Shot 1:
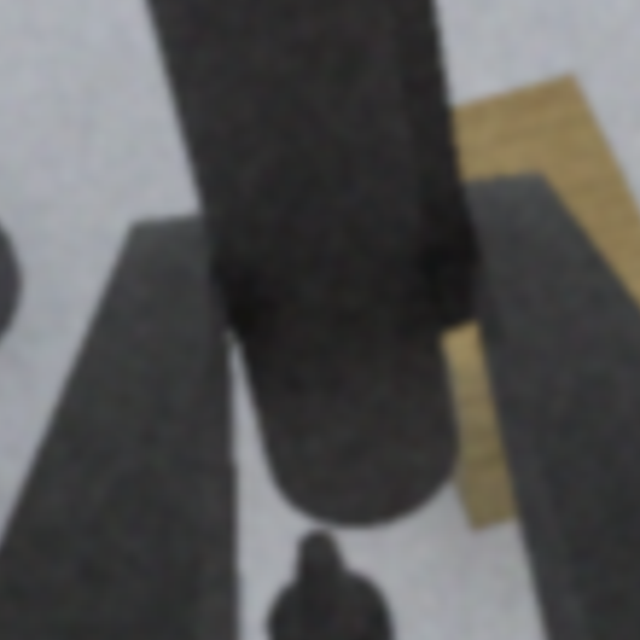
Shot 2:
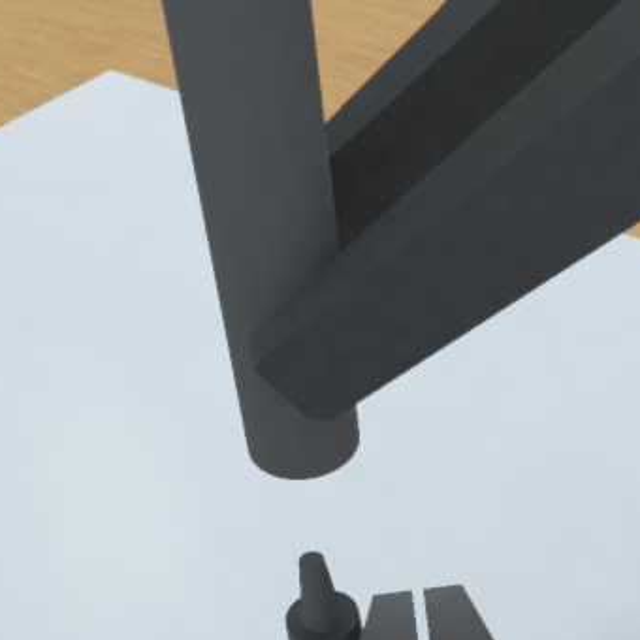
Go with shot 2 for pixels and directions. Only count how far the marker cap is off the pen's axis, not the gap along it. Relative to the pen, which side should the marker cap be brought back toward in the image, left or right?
Left
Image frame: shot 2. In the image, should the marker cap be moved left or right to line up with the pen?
Left
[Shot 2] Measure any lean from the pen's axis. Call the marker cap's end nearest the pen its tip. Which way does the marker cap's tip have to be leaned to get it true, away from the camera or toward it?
Toward
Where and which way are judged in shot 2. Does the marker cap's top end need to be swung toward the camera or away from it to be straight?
The top end needs to be swung away from the camera.
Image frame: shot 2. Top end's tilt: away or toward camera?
toward
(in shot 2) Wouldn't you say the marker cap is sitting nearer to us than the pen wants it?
No
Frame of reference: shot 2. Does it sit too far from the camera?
Yes.
